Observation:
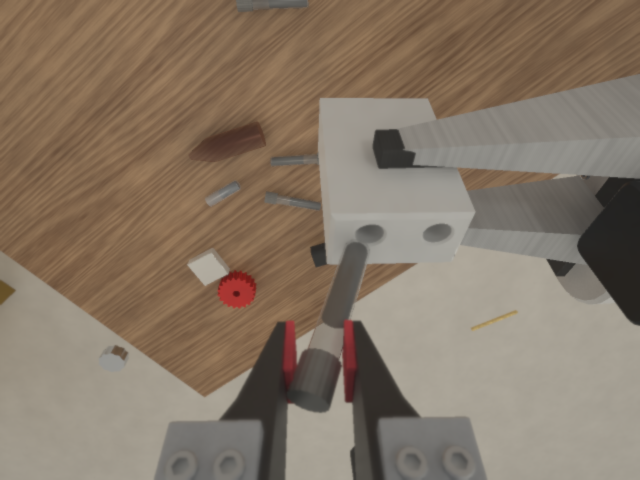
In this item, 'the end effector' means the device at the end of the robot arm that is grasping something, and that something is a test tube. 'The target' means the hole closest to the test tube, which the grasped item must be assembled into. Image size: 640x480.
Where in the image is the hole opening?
x=369, y=236
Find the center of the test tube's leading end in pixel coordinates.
x=357, y=247
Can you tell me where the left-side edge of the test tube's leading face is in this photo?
x=346, y=247
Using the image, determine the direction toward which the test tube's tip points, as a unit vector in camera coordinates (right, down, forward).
[0.28, -0.68, 0.68]
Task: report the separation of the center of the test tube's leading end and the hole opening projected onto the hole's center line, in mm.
3
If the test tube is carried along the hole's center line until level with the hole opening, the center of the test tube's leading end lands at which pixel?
x=356, y=241
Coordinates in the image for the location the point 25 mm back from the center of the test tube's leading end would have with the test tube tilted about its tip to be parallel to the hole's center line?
x=366, y=311
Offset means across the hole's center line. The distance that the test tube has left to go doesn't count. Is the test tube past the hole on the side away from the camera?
Yes
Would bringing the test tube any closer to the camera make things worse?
No
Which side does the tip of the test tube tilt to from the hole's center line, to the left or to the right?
right
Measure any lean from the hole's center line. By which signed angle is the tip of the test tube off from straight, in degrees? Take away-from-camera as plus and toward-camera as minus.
+9°
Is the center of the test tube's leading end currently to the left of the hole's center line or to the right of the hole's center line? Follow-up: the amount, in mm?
5 mm left
